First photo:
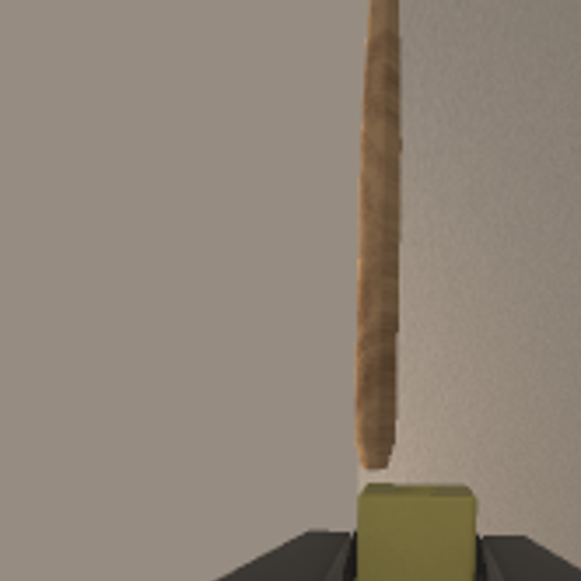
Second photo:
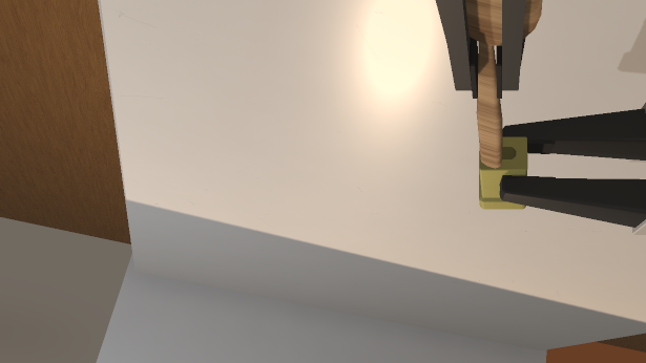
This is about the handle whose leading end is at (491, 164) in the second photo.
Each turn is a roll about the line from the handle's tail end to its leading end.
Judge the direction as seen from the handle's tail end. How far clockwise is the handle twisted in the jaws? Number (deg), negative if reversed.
19
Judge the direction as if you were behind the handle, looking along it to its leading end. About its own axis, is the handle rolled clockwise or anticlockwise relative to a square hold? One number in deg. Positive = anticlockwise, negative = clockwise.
-19
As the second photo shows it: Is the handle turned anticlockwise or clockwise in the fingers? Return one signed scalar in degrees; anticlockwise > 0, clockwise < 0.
-19
